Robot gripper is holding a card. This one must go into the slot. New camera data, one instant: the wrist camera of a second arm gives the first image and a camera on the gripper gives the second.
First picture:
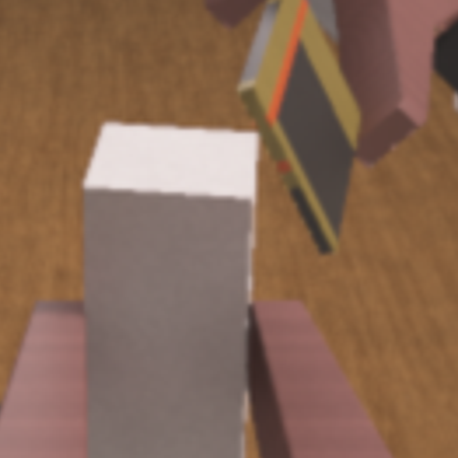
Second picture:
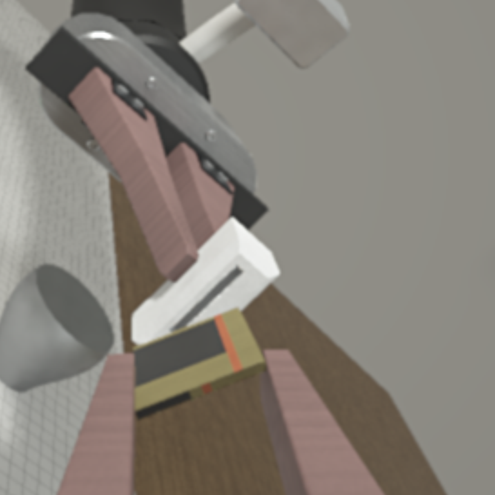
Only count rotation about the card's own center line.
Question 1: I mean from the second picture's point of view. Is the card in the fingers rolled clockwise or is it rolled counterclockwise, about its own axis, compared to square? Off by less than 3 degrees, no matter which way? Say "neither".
counterclockwise
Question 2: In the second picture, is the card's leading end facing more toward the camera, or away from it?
away
